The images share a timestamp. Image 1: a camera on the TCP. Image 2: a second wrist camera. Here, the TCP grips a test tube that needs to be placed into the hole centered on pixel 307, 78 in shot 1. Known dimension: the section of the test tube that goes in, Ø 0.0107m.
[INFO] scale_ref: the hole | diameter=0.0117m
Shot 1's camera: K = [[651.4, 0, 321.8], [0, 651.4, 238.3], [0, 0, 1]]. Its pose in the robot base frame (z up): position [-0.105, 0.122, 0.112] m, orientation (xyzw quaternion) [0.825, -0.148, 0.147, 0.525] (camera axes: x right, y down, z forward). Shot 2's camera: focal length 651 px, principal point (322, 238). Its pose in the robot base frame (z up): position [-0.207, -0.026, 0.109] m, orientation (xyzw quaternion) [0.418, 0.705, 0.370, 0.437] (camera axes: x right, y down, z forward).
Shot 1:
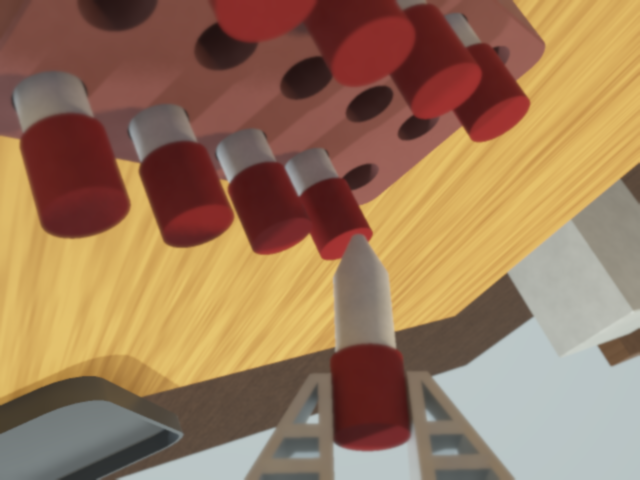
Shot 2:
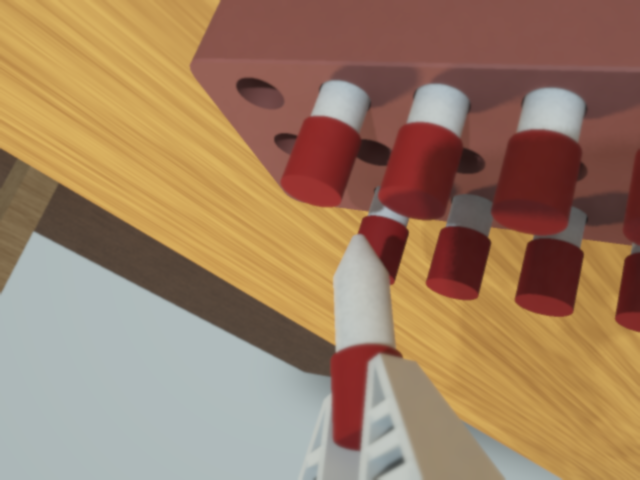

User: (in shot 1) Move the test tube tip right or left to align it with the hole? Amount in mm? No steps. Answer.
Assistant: right, 5.8 mm
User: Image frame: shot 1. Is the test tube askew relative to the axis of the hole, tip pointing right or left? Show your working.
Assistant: Tip at (358, 238)
30 mm back along its center line: (367, 375)
If it were straight, that would be at (427, 372)
The difference has a component of 51.7 px left
At about 5.59 px/mm, that's 51.7 / 5.59 = 9.2 mm
Its back end leans asin(9.2 / 30) = 18° that way, so its tip points right
=> right
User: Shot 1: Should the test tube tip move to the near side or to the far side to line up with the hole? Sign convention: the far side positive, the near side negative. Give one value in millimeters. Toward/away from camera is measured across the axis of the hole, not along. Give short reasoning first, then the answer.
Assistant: Shot 1: tip at (358, 238), hole at (307, 78)
Shot 2: tip at (358, 238), hole at (459, 160)
Let g be the gap along the axis, d the offset away from shot 1's camera, and s the offset to the right in shot 1
s ≈ -5.8 mm
In shot 1 it looks 32.2 mm out along the axis: 0.8 g + 0.6 d + 0.02 s = 32.2
In shot 2 it looks -15.2 mm across the axis (right is positive): -0.98 d - 0.17 s = -15.2
Solving: g = 28.0 mm, d = 16.5 mm
=> -16.5
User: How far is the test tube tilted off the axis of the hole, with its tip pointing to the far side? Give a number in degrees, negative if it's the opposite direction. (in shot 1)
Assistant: 17
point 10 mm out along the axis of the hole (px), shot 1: (328, 116)
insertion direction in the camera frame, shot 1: [-0.40, -0.82, 0.41]
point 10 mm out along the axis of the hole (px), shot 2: (448, 198)
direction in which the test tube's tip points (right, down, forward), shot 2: [-0.02, -0.80, 0.60]
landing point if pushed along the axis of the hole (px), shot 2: (395, 123)
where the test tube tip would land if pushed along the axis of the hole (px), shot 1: (304, 133)
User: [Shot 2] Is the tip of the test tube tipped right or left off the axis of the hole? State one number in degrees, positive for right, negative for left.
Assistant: -18
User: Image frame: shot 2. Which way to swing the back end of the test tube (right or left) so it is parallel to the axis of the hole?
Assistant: left
